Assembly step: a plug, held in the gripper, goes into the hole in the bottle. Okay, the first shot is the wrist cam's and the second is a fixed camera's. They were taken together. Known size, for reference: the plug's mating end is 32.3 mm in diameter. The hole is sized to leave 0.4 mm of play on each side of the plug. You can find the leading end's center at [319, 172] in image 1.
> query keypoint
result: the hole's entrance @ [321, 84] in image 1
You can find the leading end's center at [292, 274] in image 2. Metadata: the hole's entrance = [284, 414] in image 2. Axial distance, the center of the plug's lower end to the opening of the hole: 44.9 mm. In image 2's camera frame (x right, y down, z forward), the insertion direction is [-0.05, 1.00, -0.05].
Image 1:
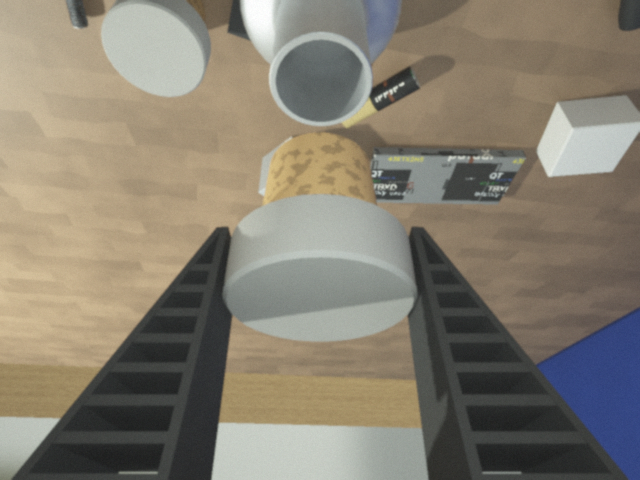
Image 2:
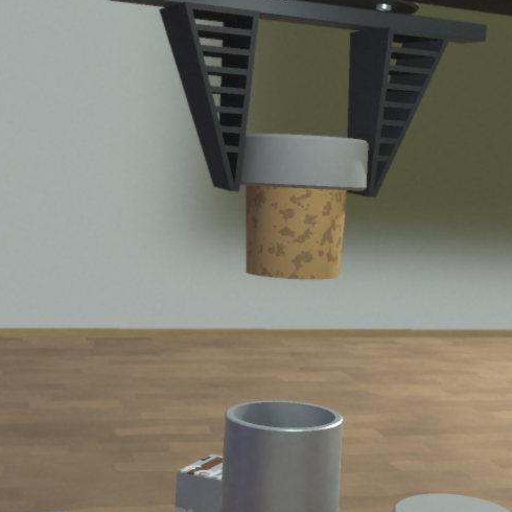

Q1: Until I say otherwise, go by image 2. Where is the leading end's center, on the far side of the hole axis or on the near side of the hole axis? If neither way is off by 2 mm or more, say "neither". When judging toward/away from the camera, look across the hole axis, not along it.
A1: neither

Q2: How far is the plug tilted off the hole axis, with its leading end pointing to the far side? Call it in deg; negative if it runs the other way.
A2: 0.0
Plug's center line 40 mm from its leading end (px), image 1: [319, 291]
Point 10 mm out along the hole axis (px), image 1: [321, 101]
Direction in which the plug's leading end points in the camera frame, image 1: [0.00, -0.81, 0.58]
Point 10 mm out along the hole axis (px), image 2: [285, 382]
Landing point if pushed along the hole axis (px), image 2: [285, 414]
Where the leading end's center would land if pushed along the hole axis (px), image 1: [319, 84]
